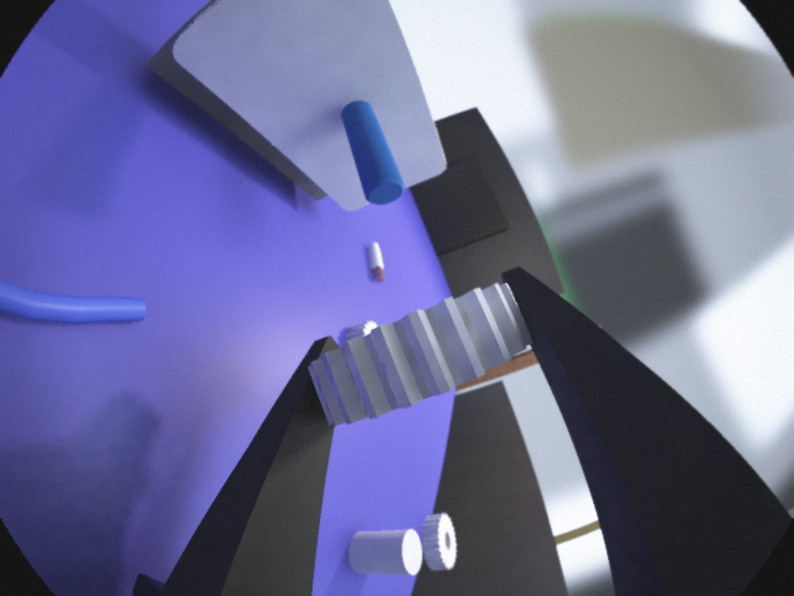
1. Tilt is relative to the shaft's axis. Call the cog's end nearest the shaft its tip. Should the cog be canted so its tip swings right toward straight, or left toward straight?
Right

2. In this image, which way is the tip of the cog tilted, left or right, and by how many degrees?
Left, 5 degrees

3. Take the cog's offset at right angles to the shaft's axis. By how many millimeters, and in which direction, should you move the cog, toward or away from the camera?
15.8 mm away from the camera

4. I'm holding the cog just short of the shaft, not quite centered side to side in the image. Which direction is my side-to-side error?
Leftward.

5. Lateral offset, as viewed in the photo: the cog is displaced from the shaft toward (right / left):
Left
